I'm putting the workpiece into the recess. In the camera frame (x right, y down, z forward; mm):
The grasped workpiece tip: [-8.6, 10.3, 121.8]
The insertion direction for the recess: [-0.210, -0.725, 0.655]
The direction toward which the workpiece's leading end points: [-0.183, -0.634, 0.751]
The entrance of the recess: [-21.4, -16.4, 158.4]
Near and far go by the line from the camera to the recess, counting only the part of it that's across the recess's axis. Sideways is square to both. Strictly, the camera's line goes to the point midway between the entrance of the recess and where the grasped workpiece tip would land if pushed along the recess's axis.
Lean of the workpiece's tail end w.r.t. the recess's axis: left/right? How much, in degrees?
left, 1°

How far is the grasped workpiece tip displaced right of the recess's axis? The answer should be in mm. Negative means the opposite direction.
3.7

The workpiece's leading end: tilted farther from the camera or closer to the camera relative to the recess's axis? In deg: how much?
farther, 8°

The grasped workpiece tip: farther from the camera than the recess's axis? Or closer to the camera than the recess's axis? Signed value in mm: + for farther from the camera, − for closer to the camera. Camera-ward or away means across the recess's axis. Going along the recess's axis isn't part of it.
-9.1
